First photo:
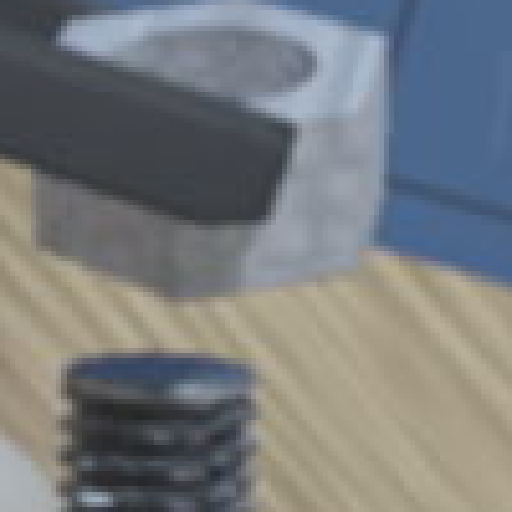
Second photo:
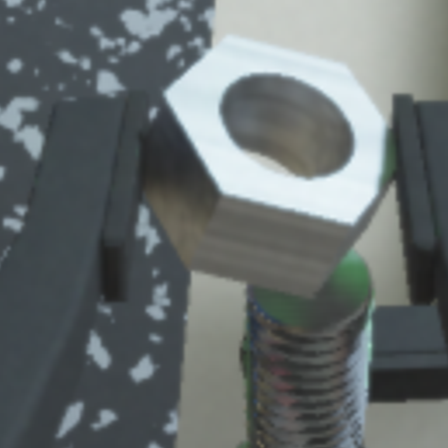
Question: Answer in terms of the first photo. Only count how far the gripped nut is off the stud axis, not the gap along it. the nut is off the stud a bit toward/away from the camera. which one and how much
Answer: away, 4.2 mm
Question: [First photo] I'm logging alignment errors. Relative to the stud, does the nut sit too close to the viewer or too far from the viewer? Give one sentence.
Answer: It sits too far from the viewer.
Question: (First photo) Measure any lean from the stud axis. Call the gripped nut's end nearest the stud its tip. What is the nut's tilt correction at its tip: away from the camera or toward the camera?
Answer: The tip needs 18.4° toward the camera.
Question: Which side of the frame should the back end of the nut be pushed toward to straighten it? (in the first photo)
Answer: Right
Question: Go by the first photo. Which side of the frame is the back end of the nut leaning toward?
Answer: Left
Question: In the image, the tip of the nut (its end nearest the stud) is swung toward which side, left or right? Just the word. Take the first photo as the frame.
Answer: right
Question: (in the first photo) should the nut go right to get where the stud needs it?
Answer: no
